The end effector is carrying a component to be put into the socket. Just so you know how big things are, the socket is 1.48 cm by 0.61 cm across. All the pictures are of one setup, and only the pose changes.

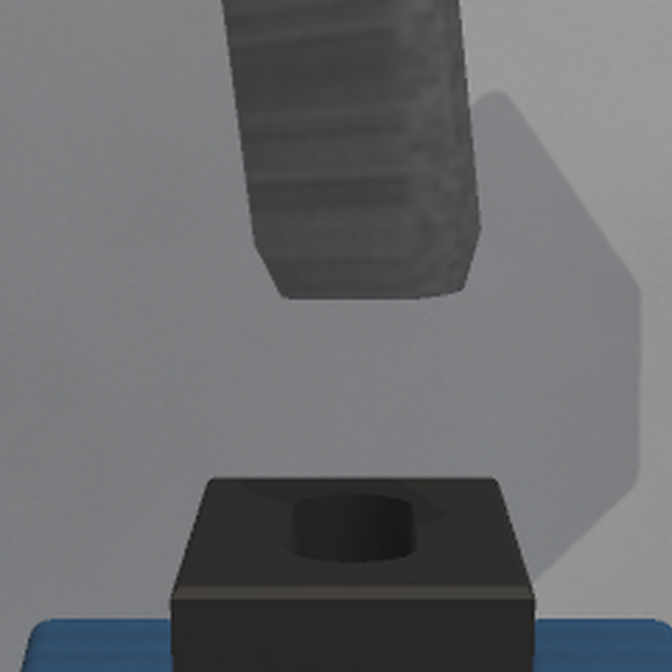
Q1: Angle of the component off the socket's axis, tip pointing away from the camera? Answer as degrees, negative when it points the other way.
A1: 0.1
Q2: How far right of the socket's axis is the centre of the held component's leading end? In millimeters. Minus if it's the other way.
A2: 0.8
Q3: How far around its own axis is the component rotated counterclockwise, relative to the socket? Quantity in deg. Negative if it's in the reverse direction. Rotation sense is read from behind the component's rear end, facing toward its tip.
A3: 42.9
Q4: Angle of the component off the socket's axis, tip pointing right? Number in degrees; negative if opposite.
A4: 6.9
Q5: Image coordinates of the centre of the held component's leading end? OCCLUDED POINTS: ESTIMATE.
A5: (370, 292)

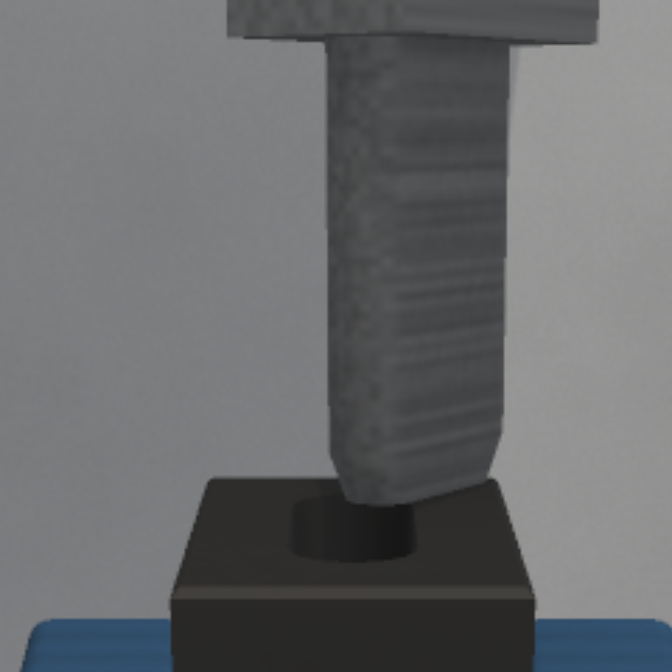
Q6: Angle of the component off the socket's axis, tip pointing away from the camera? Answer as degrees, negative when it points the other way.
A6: -2.5
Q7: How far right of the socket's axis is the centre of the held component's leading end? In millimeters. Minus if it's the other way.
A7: 3.3
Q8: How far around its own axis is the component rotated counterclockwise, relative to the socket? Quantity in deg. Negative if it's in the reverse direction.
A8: -33.8
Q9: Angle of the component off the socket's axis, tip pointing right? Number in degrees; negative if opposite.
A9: 0.3
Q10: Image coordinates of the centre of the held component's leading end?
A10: (418, 489)

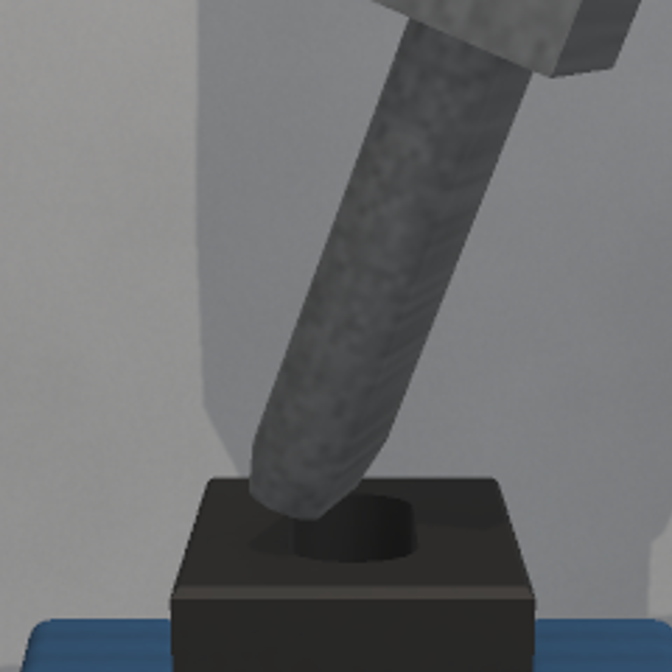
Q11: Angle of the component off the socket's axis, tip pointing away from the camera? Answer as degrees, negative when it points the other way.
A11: 6.0
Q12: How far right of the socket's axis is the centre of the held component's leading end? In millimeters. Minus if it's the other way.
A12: -2.3
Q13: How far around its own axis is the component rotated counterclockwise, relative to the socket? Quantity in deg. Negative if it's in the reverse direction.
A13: -14.2
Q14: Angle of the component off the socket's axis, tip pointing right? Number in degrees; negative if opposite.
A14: -20.7
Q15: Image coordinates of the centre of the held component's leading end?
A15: (305, 486)

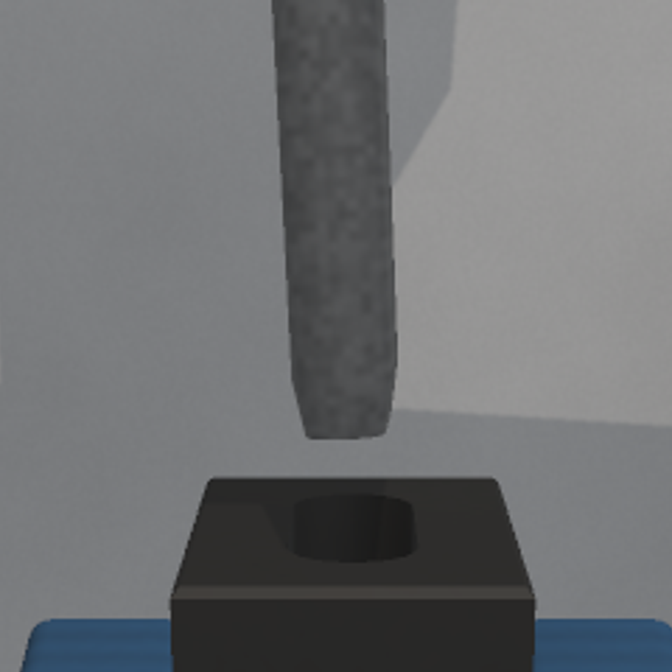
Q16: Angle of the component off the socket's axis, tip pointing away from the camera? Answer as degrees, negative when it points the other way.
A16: -4.0
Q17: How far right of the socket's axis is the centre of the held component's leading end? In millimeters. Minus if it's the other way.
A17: -0.1
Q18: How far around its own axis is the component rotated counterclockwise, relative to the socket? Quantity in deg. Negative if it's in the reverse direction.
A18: -2.8
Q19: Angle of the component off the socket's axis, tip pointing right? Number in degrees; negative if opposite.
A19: 2.6
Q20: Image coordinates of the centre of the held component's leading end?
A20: (349, 426)

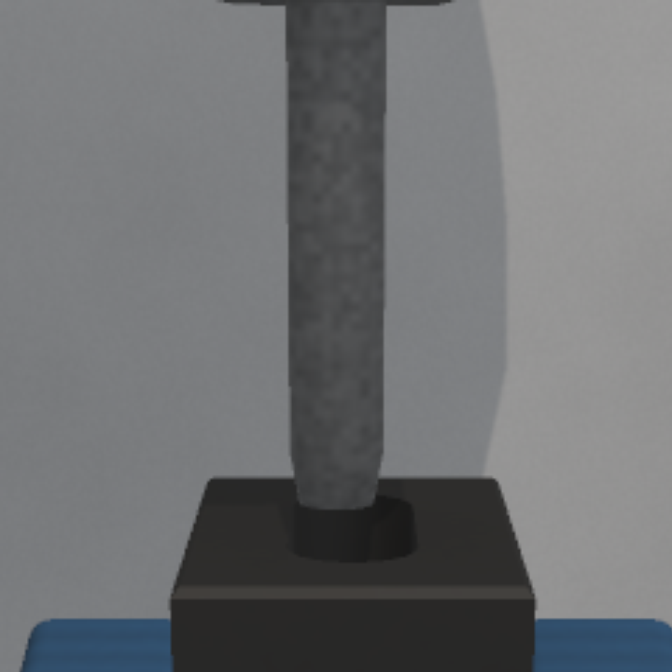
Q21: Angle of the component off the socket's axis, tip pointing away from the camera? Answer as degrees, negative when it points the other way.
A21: 0.0
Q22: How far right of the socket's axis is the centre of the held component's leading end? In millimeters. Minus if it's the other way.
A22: -0.8
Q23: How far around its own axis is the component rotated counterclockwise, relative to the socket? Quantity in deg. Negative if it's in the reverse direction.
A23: 0.0
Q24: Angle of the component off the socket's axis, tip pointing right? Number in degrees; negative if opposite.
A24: -0.1
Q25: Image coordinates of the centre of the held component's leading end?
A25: (337, 486)

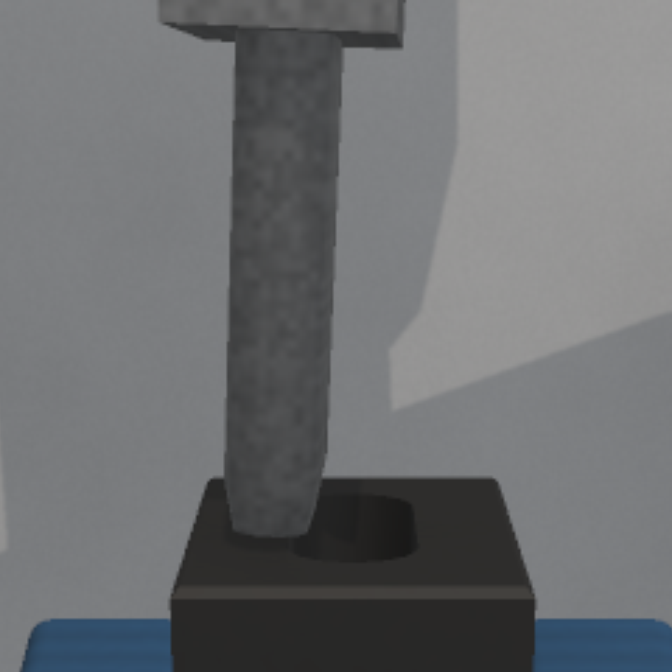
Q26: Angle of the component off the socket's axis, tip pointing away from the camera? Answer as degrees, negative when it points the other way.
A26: -2.4
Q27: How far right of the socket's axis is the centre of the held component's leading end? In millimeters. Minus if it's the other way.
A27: -3.7
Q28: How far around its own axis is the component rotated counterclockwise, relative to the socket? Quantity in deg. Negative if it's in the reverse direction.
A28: -2.3
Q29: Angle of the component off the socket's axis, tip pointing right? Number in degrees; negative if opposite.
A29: -2.6
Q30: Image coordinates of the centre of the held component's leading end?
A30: (275, 516)

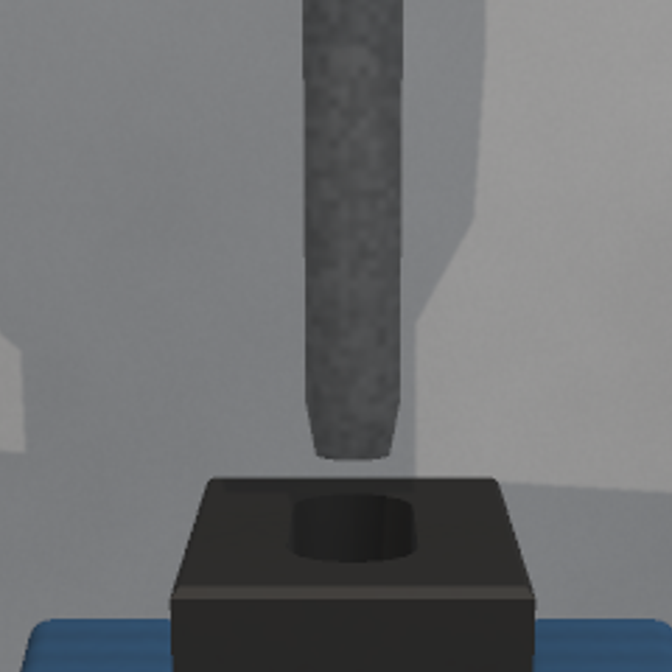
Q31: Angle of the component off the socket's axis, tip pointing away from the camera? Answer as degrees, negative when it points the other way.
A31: 0.0
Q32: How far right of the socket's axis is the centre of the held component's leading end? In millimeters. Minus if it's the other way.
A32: 0.0
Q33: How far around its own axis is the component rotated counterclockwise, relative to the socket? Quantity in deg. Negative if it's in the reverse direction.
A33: 0.0
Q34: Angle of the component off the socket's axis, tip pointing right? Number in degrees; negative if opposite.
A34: 0.0
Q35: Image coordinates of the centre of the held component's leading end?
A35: (352, 439)

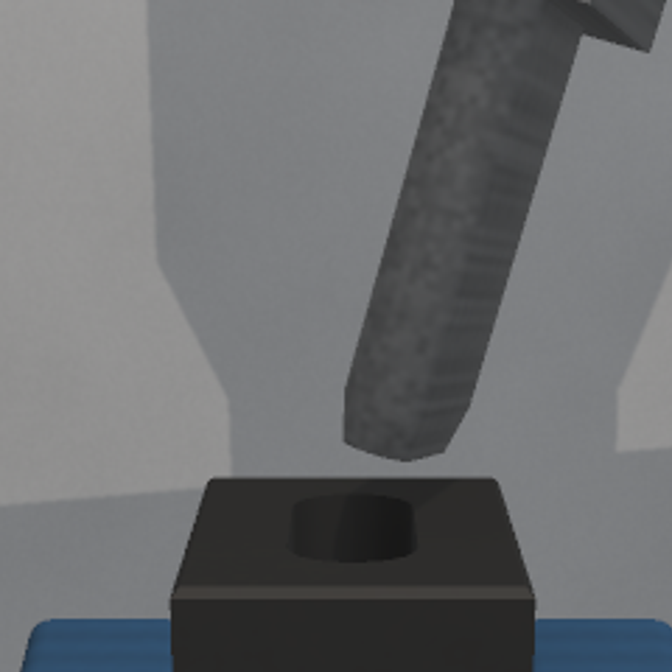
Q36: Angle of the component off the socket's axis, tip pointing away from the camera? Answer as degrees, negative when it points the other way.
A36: -2.7
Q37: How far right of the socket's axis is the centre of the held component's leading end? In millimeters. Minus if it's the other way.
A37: 2.1
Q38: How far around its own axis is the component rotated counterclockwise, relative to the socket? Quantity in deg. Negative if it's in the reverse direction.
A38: -16.9
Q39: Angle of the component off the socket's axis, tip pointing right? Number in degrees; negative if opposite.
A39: -16.0
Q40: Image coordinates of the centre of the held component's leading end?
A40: (395, 446)
